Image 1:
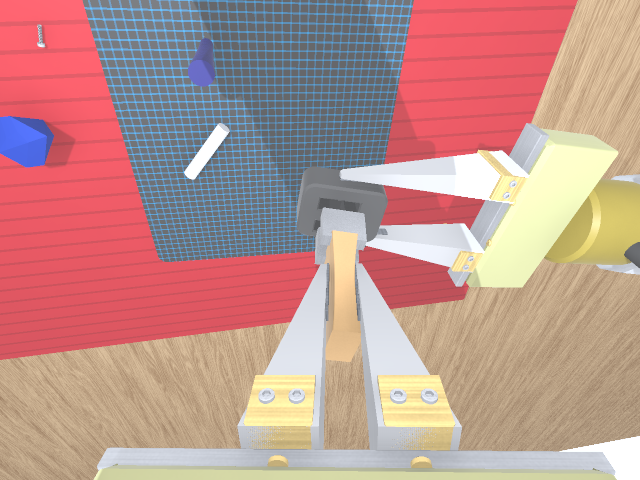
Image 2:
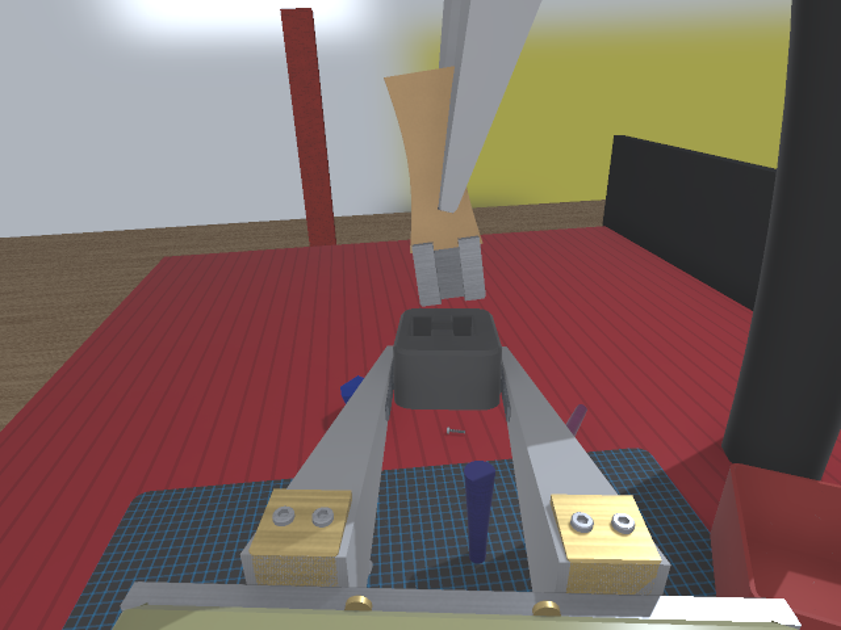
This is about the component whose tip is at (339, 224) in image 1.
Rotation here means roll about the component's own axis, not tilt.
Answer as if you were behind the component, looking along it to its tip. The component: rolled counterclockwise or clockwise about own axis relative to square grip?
clockwise
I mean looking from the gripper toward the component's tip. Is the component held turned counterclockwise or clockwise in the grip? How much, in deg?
clockwise, 12°
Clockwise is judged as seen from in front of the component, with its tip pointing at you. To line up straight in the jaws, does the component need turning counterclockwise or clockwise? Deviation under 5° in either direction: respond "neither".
clockwise
